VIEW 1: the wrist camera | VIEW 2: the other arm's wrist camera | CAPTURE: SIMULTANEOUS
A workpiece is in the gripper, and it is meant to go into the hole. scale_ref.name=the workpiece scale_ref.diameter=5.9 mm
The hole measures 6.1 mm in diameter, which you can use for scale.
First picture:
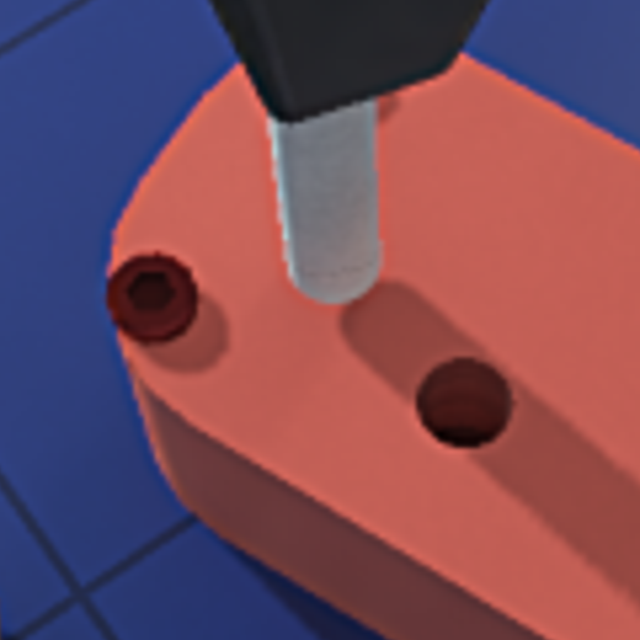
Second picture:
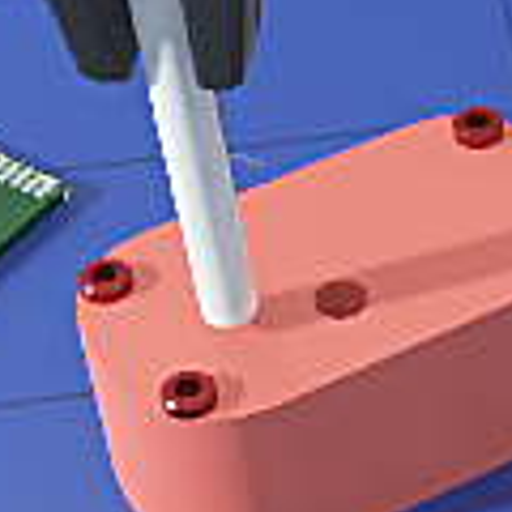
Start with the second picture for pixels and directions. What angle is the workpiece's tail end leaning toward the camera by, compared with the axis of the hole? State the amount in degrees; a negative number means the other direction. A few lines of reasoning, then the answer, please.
If it were straight, the workpiece would be seen about 47° from end-on
It's seen about 48° from end-on
Its tail end leans 48 - 47 = 1° away from the camera, so its lower end points toward the camera
Answer: -1
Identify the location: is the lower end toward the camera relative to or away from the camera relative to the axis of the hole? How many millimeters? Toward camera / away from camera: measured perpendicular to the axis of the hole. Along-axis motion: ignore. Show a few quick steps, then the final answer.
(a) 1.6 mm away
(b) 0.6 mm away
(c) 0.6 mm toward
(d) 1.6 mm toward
The second picture: lower end at [229, 307], hole at [340, 299]
The first picture: lower end at [333, 261], hole at [464, 402]
Let g be the gap along the axis, d the offset away from the second picture's camera, and s the offset to the right in the second picture
s ≈ -11.8 mm
In the second picture it looks 0.5 mm out along the axis: 0.73 g + 0.68 d + 0.02 s = 0.5
In the first picture it looks -9.0 mm across the axis (right is positive): 0.75 d + 0.66 s = -9.0
Solving: g = 2.5 mm, d = -1.6 mm
Answer: d
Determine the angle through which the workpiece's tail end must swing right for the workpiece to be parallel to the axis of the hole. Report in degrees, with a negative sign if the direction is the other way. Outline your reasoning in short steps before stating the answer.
Lower end at [229, 307]
30 mm back along its center line: [177, 72]
If it were straight, that would be at [188, 72]
The difference has a component of 10.8 px left
At about 10.65 px/mm, that's 10.8 / 10.65 = 1.0 mm
Its tail end leans asin(1.0 / 30) = 2° that way, so its lower end points right
Answer: 2
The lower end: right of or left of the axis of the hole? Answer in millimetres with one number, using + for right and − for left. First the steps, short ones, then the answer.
Lower end at [229, 307], hole at [340, 299]
Gap along the axis ≈ 2.4 mm
Pushed straight in, it lands at [232, 324]
Its miss has a component of 110.7 px left
Scale that way ≈ 9.42 px/mm
Offset = 110.7 / 9.42 = 11.8 mm
Answer: -11.8
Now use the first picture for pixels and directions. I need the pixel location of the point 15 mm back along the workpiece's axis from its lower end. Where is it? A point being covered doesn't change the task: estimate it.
[324, 145]
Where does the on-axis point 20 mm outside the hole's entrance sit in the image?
[476, 274]
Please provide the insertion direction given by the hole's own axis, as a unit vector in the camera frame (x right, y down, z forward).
[0.01, 0.34, 0.94]
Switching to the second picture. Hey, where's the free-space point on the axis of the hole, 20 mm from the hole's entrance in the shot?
[322, 150]
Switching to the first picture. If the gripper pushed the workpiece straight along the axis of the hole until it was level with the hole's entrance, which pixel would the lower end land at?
[334, 276]
